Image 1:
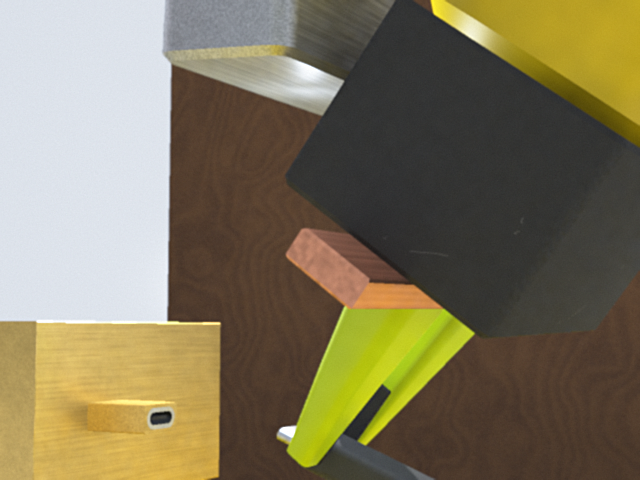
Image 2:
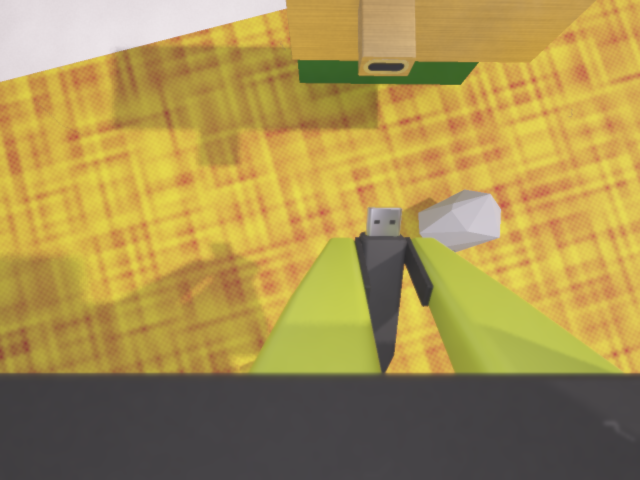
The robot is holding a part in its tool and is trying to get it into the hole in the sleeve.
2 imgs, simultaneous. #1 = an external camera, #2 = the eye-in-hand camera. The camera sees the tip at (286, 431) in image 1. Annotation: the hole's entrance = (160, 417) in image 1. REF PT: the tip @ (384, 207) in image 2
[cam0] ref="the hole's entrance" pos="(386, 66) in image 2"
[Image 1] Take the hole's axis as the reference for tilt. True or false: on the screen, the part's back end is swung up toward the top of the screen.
False

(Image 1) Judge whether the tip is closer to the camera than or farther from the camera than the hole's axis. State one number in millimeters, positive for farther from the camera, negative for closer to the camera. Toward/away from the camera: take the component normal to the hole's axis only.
-0.2
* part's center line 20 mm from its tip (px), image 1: (363, 471)
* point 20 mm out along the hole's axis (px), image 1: (234, 421)
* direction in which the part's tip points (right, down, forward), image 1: [-0.82, -0.33, 0.46]
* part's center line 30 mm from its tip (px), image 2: (375, 318)
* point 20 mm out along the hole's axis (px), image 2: (387, 148)
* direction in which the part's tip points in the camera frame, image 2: [0.01, -0.95, -0.30]
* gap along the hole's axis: 33.4 mm
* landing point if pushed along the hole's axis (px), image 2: (382, 71)
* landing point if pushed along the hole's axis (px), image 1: (159, 425)
